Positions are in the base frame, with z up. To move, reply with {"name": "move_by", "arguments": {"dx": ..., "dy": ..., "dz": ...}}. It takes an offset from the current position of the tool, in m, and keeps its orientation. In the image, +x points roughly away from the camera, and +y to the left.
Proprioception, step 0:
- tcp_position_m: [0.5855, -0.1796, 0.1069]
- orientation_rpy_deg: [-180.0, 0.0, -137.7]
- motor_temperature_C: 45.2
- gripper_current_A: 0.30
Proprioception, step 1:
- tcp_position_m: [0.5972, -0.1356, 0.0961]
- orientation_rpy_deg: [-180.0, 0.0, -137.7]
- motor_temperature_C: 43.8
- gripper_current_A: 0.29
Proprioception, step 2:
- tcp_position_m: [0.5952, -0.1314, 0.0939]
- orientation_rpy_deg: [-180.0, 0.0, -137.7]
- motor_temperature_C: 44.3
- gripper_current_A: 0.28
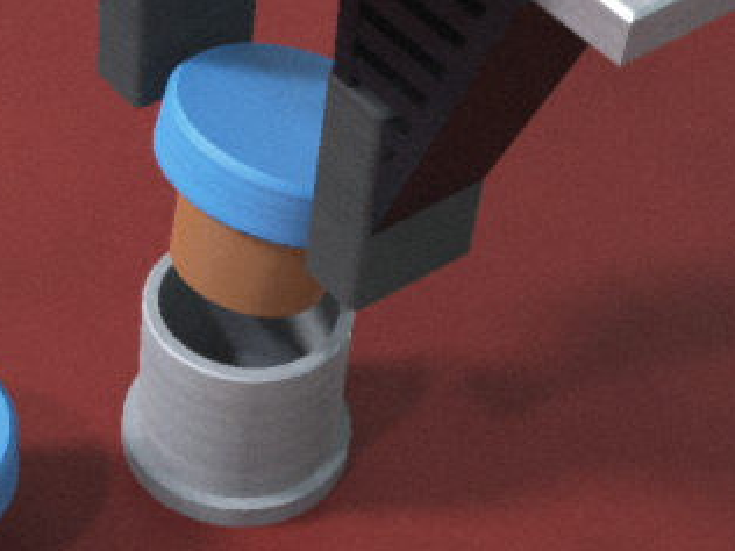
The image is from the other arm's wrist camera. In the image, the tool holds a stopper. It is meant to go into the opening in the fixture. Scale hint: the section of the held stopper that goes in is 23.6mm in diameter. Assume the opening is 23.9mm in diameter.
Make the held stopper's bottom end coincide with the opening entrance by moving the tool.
{"name": "move_by", "arguments": {"dx": -0.0008, "dy": -0.0006, "dz": -0.0059}}
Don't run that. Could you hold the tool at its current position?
{"name": "move_by", "arguments": {"dx": 0.0000, "dy": 0.0000, "dz": 0.0000}}
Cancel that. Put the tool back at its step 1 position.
{"name": "move_by", "arguments": {"dx": 0.0020, "dy": -0.0042, "dz": 0.0022}}
